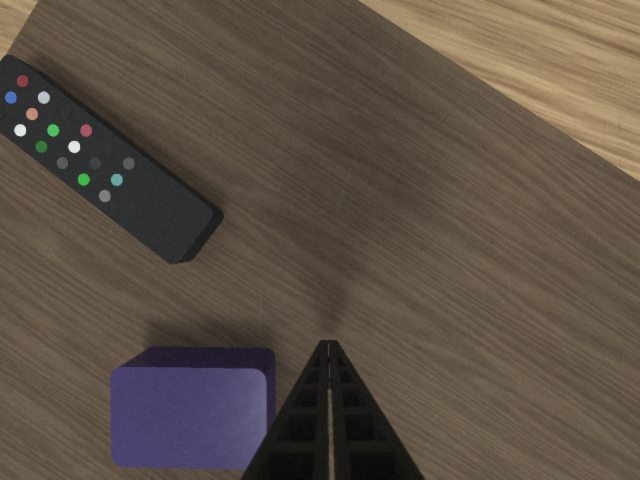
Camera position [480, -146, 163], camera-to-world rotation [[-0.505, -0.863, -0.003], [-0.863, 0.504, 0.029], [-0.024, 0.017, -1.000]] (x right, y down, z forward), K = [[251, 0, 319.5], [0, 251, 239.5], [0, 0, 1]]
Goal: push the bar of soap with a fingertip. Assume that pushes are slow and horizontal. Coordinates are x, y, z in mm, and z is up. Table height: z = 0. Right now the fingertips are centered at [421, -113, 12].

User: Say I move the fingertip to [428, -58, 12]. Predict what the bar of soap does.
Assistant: It slides along with almost no turn.
